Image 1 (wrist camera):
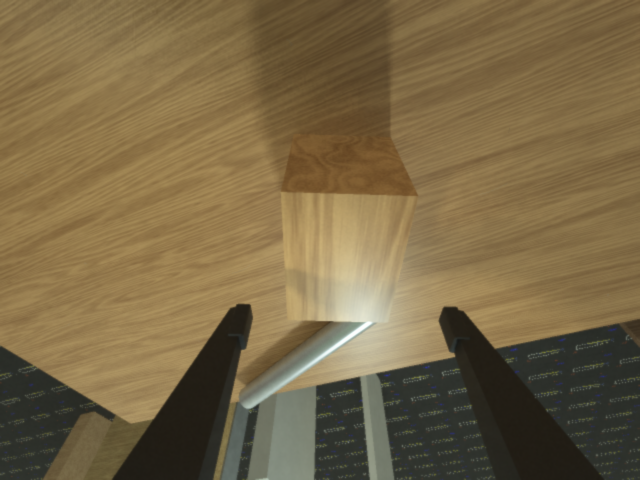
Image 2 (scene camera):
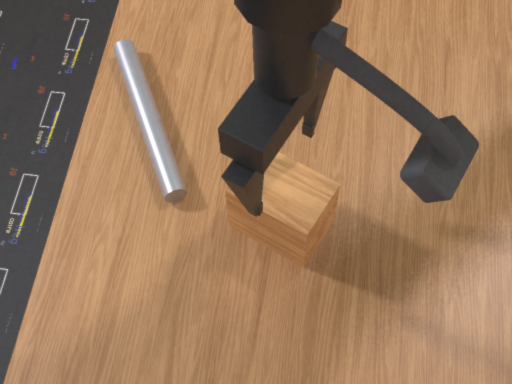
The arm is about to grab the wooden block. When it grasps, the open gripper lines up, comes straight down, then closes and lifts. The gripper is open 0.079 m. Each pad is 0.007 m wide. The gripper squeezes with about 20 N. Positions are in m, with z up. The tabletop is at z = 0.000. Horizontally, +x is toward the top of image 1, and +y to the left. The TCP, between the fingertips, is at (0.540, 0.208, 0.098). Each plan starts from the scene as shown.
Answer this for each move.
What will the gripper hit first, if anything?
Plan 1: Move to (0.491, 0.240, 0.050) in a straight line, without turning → The wooden block
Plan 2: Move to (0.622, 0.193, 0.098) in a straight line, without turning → Nothing
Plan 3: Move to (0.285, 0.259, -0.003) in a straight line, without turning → The steel rod
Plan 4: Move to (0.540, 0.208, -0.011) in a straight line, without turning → The table
